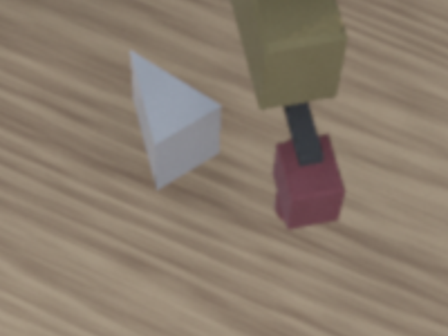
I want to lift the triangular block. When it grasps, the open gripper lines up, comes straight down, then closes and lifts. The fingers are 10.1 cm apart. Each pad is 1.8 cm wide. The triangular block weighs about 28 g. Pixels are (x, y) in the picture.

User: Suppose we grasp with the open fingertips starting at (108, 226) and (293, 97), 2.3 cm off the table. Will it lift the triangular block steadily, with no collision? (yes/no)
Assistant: no
